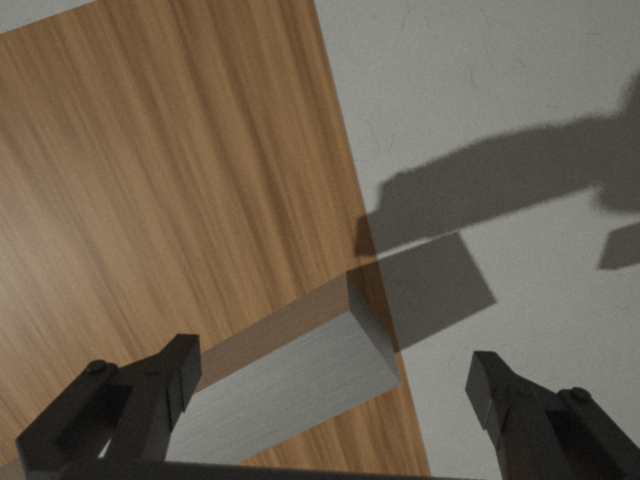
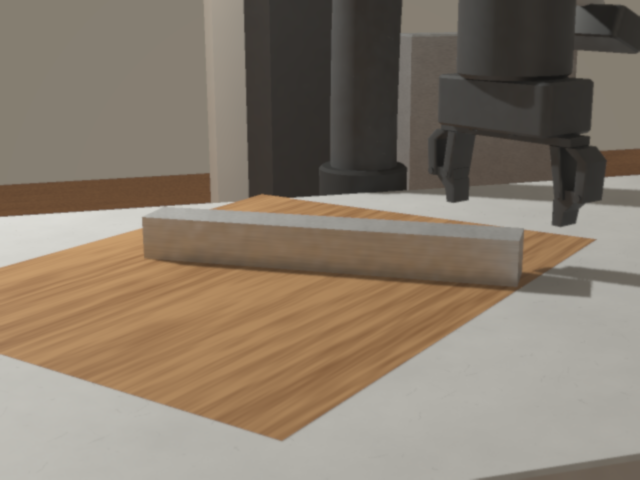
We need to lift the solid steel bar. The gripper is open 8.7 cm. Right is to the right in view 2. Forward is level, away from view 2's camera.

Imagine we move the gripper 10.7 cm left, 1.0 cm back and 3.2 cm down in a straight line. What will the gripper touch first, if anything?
The solid steel bar
